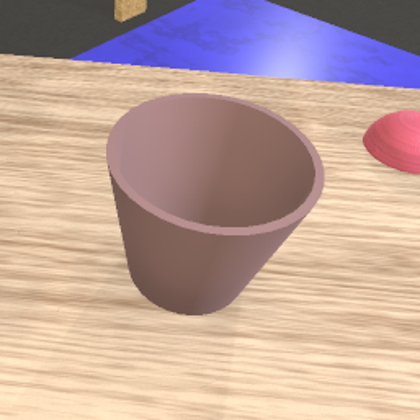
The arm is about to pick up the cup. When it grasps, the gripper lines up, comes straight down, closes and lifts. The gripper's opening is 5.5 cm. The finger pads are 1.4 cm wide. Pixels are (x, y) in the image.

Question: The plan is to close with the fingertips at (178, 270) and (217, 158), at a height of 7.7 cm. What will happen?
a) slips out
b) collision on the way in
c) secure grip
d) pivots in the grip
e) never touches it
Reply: e
